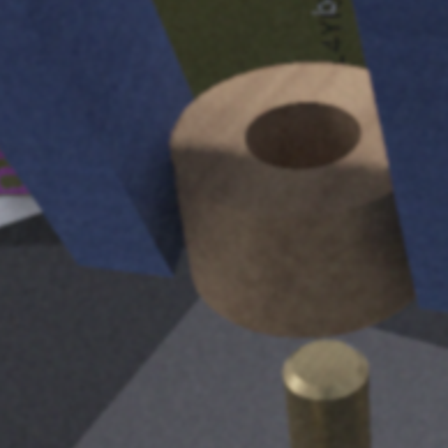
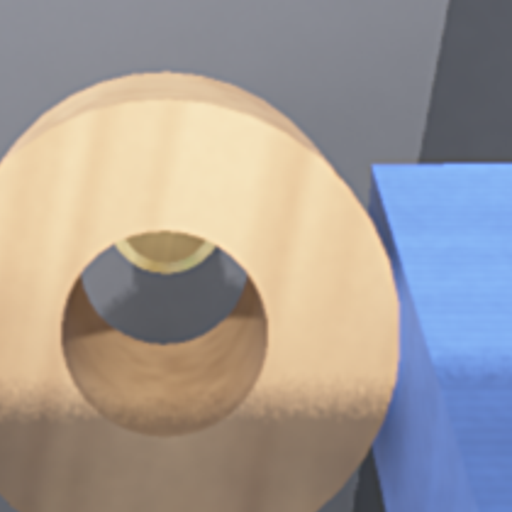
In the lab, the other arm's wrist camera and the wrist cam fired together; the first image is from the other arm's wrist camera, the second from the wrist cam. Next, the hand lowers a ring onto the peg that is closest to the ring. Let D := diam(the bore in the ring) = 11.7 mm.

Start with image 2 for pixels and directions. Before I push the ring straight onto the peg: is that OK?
Yes. It's lined up and straight, so slide it straight on.
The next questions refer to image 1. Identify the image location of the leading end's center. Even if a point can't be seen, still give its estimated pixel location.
(314, 256)
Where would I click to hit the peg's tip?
(325, 362)
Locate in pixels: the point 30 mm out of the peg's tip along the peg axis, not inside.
(311, 147)
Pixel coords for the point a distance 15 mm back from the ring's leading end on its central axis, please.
(303, 142)
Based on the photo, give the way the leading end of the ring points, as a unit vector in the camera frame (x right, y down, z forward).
[-0.01, 0.74, 0.67]
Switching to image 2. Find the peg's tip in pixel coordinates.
(165, 215)
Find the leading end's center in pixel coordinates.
(163, 261)
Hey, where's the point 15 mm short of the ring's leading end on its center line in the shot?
(164, 328)
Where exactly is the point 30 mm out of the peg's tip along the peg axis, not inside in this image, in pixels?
(172, 312)
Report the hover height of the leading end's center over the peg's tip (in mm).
16.0 mm
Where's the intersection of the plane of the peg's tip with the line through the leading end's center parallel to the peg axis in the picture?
(161, 218)
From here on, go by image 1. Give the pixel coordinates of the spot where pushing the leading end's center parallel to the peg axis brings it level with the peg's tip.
(322, 363)
